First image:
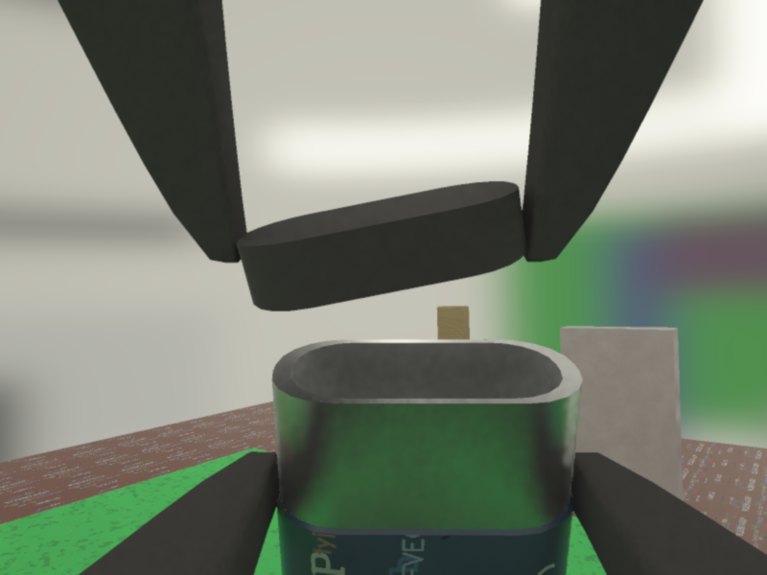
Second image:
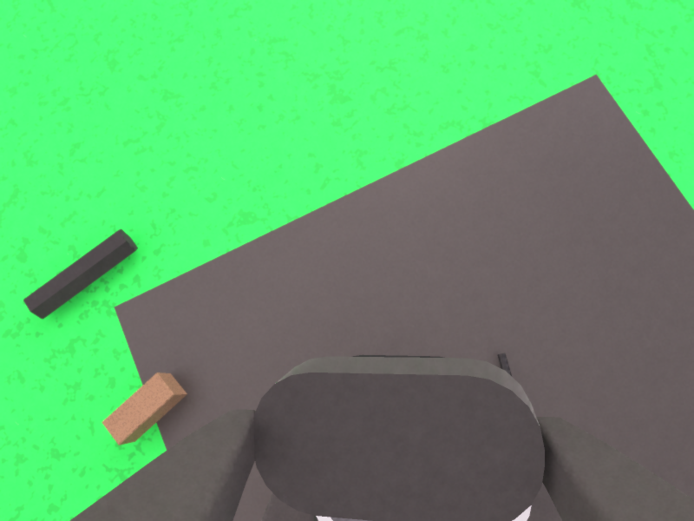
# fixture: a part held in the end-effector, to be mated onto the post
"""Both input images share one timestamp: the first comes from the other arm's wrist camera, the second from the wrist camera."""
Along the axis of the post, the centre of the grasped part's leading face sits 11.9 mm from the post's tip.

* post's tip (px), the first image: (425, 367)
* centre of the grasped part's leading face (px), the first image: (388, 272)
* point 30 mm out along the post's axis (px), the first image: (427, 201)
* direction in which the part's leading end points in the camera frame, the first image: [0.19, 0.94, 0.29]
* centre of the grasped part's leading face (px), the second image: (397, 423)
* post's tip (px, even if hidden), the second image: (420, 492)
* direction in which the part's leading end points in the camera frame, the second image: [0.22, -0.07, 0.97]
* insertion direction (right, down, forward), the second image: [0.04, -0.06, 1.00]
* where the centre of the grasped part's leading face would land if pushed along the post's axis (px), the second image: (394, 405)
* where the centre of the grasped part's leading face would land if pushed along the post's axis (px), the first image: (388, 324)
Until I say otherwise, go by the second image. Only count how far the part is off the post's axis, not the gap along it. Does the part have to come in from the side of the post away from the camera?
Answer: No
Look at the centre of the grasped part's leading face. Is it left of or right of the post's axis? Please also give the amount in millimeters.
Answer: 2.4 mm left
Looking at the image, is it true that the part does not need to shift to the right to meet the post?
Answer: No
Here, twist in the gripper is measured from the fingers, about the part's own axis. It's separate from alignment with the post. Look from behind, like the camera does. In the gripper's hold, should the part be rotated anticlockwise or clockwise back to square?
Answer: It should be rotated clockwise by 3 degrees.
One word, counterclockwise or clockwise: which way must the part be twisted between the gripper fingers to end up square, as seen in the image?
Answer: clockwise
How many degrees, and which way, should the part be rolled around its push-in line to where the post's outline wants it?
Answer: 3° clockwise.
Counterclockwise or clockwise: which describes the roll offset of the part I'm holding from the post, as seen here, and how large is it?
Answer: Counterclockwise, 3°.
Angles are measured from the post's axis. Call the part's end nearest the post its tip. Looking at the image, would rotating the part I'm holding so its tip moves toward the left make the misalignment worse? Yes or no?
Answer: No
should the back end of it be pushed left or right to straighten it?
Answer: right
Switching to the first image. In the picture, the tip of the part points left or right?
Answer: right
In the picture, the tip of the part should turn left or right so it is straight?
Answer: left
